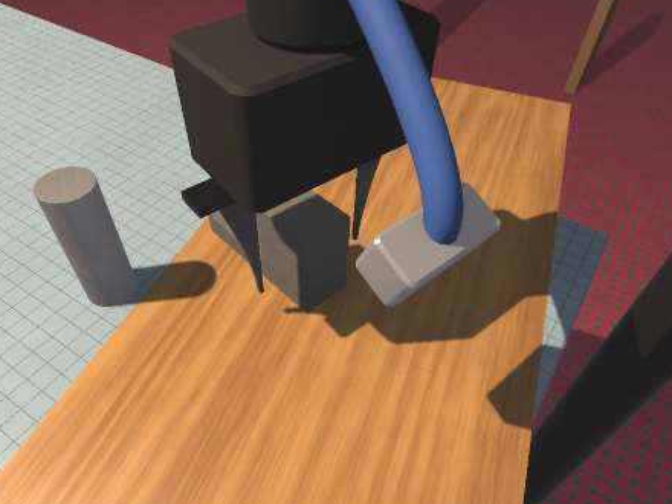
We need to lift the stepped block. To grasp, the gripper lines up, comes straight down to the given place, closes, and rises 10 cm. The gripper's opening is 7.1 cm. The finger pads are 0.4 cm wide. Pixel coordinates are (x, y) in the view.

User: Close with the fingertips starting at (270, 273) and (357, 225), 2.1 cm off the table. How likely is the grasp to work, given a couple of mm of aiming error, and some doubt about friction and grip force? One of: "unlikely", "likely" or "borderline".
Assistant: likely
